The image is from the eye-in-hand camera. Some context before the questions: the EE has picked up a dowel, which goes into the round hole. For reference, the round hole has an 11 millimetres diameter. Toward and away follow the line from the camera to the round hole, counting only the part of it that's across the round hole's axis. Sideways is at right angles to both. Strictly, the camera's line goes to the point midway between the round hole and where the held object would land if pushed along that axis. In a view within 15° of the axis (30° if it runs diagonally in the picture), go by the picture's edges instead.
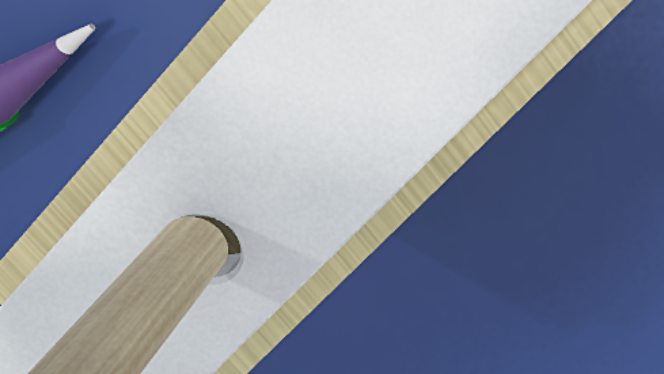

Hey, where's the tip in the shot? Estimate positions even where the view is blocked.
(196, 242)
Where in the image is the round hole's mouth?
(203, 250)
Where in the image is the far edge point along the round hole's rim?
(183, 272)
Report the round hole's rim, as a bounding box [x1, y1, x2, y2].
[167, 219, 238, 280]
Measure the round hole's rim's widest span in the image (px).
73
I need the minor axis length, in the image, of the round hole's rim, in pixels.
58
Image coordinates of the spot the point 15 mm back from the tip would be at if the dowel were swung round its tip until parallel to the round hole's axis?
(137, 307)
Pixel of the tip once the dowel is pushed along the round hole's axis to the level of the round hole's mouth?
(201, 237)
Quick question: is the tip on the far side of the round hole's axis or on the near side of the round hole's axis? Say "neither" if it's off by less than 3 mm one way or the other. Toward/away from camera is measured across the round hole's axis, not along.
neither
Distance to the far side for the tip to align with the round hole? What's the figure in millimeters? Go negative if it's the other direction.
+1.7
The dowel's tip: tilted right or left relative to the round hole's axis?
Left
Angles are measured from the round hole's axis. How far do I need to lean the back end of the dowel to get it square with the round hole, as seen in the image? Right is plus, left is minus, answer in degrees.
-2°
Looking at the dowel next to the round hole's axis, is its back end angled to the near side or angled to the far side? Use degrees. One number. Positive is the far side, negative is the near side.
-3
